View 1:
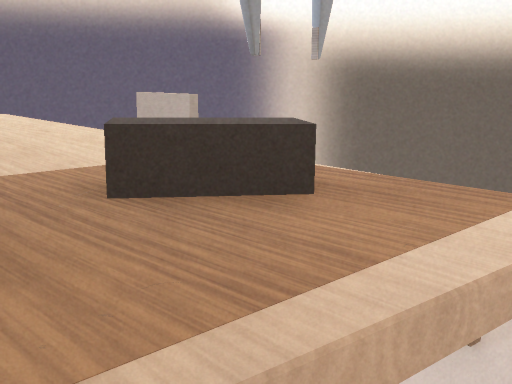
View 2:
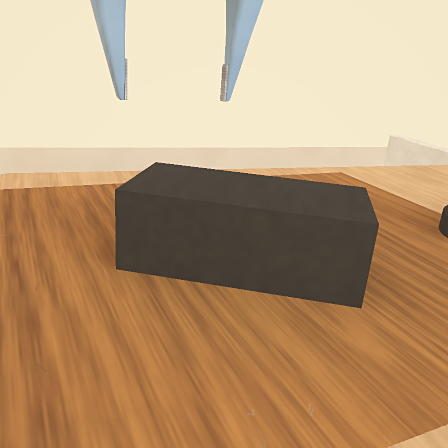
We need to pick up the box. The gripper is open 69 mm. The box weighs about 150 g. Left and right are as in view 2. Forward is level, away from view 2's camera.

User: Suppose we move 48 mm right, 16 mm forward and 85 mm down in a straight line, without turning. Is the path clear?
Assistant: No
